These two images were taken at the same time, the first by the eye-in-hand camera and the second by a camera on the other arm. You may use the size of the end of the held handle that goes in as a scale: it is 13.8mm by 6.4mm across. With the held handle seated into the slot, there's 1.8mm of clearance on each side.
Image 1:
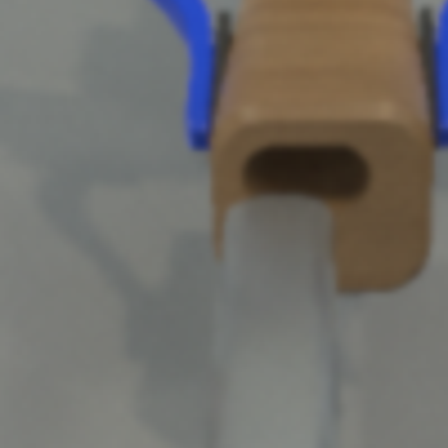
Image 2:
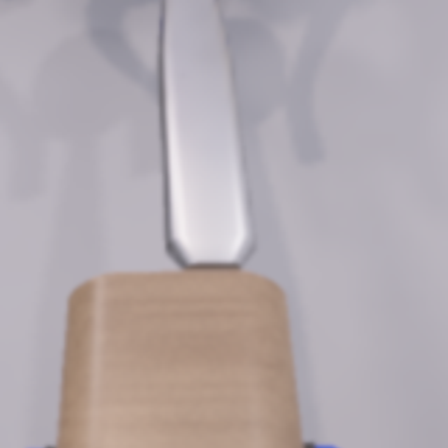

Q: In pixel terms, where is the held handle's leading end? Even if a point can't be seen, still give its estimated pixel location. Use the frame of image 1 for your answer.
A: (279, 208)

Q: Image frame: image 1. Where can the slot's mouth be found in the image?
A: (306, 177)

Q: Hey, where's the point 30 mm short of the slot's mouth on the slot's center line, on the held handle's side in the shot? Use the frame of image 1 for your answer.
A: (300, 283)

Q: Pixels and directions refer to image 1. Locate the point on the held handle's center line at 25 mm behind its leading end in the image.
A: (276, 301)

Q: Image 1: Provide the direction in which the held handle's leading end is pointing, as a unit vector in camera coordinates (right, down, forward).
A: [0.05, -0.50, 0.87]

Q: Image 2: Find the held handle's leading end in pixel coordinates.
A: (212, 269)

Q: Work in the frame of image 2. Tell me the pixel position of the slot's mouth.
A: (191, 306)

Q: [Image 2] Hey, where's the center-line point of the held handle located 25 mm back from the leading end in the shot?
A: (202, 149)

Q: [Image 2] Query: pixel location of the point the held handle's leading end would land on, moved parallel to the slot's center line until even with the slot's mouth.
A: (214, 310)

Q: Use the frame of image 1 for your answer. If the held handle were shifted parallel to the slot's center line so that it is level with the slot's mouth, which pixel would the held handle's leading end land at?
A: (281, 185)

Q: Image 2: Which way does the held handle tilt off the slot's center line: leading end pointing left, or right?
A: right

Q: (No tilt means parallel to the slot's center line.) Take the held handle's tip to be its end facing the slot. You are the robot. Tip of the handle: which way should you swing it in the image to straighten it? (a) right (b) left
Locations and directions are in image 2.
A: b

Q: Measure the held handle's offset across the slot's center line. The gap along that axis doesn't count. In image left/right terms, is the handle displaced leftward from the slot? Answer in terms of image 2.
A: No

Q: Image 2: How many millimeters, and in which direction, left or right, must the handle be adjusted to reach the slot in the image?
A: 3.3 mm, left

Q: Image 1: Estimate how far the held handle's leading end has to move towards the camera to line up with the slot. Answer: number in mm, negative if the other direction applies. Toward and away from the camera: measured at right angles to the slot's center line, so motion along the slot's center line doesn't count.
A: 1.4

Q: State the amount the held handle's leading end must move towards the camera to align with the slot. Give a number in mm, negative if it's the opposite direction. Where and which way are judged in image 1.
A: 1.4

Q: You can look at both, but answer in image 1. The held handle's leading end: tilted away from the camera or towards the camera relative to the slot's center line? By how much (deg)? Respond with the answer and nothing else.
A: 0 degrees
